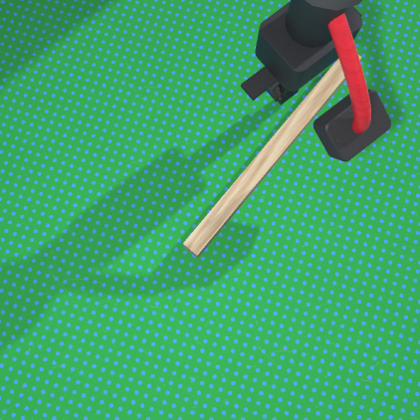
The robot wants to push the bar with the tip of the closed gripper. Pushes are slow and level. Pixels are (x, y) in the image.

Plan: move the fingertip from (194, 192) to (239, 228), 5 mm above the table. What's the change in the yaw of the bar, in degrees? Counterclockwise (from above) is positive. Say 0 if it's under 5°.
16
